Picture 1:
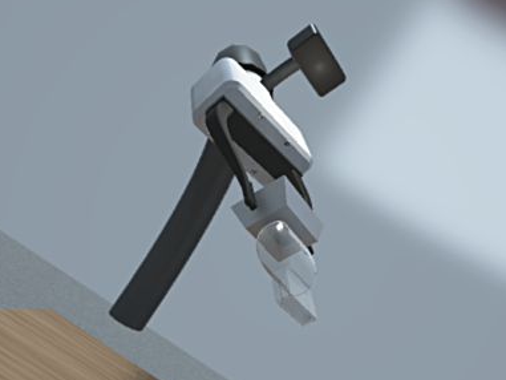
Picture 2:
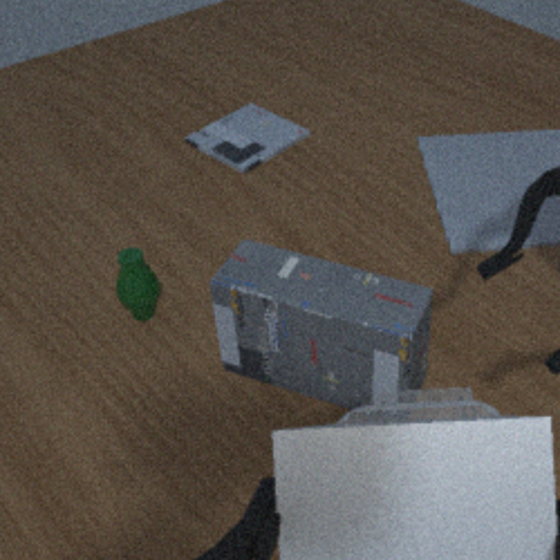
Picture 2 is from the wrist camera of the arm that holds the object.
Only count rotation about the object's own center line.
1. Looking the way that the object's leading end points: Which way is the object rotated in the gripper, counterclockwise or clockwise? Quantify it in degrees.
Counterclockwise, 7°

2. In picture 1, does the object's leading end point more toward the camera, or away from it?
Toward
